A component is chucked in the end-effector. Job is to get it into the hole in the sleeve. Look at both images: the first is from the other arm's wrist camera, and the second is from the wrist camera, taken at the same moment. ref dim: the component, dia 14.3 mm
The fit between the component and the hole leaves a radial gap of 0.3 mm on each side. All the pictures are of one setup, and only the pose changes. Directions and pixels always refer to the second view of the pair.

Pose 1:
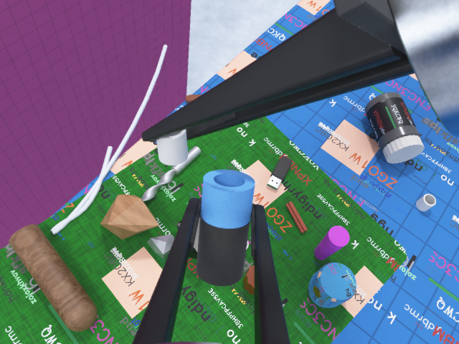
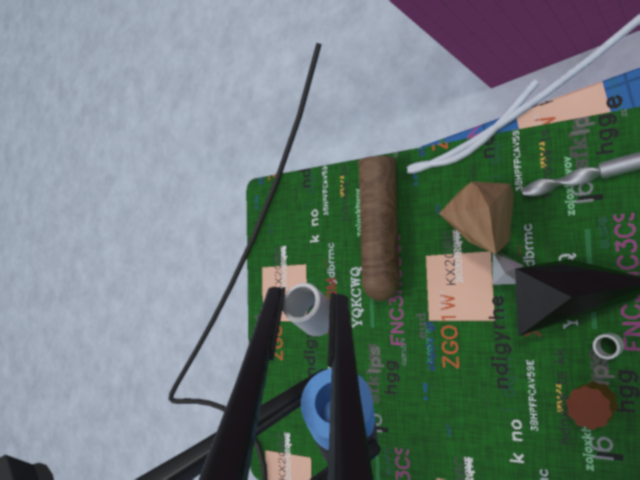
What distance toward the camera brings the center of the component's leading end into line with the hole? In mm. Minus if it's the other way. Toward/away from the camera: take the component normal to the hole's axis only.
30.6
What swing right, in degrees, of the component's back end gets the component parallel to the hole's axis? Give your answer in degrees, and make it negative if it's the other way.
17

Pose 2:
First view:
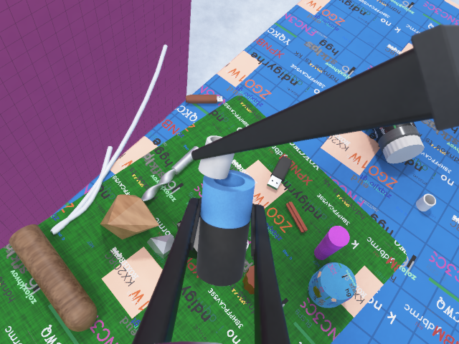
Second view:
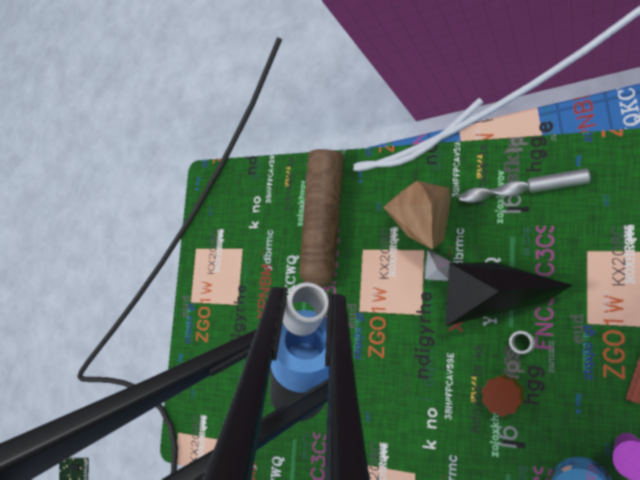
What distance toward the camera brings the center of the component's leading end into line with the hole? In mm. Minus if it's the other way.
8.4
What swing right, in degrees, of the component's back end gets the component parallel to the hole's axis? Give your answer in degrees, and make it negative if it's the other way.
-7
